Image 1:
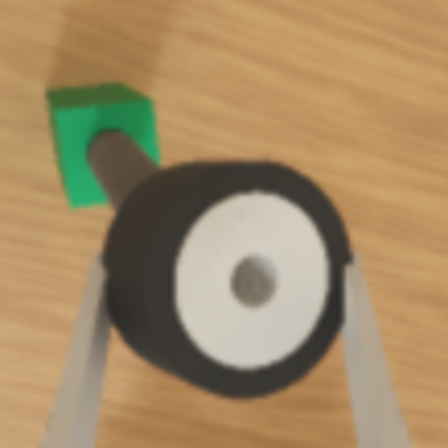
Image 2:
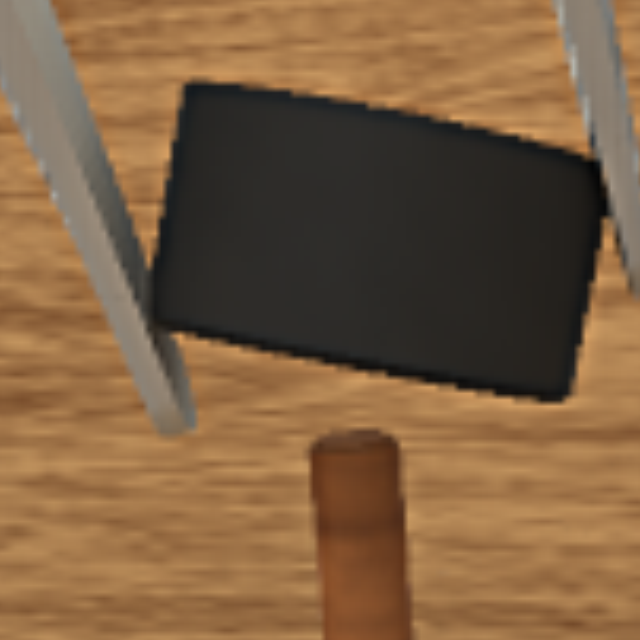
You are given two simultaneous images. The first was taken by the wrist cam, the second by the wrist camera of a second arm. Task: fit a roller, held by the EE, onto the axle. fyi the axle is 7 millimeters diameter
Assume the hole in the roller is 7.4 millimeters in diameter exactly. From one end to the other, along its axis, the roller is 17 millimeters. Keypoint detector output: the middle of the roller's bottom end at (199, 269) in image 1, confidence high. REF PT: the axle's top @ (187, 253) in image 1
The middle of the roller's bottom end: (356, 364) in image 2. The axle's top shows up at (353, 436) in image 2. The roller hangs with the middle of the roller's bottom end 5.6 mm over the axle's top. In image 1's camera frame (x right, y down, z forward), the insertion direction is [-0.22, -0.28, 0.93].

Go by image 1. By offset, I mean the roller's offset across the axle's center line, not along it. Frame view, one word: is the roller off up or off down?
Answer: down
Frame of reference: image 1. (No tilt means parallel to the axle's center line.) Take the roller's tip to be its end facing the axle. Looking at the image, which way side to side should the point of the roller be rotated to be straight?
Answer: Right
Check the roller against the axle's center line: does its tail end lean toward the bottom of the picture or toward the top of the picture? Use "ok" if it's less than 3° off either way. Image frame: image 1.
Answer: up
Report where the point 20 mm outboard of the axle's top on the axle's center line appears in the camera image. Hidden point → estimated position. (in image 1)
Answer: (214, 288)
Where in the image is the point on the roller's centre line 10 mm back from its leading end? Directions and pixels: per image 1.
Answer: (229, 275)
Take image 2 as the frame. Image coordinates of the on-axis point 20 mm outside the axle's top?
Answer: (332, 165)
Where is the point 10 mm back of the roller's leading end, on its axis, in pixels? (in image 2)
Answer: (381, 229)
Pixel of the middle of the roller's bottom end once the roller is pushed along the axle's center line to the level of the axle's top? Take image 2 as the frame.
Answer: (362, 438)
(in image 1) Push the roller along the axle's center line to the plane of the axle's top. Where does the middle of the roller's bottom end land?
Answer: (192, 260)
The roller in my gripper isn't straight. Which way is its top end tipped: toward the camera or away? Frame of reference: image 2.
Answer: Away from the camera.
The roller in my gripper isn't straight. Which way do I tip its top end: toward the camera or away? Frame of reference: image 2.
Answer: Toward the camera.
